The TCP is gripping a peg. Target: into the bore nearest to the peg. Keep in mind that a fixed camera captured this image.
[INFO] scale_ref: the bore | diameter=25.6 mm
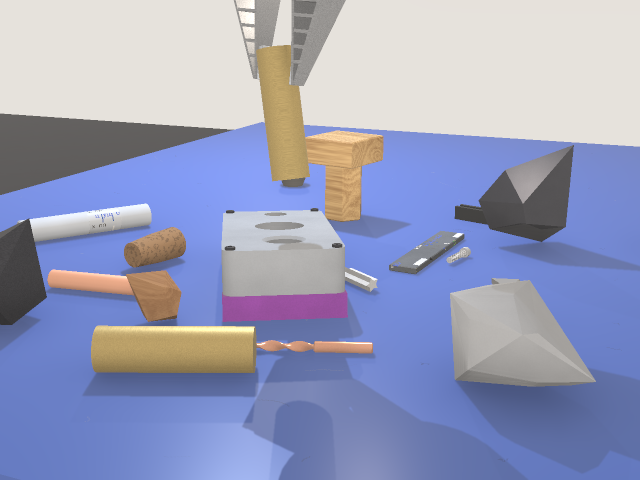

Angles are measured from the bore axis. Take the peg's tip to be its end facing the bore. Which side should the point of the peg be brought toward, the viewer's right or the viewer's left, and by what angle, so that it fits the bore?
The viewer's left, 6.2°
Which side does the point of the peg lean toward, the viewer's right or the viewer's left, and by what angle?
The viewer's right, 6.2°
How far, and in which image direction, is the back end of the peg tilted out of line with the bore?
6.2° to the left
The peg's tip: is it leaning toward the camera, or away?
toward
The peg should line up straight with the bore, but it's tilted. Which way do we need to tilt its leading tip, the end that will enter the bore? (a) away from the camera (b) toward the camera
a
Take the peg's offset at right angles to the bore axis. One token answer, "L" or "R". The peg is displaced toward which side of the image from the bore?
R
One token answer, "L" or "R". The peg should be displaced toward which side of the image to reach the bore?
L
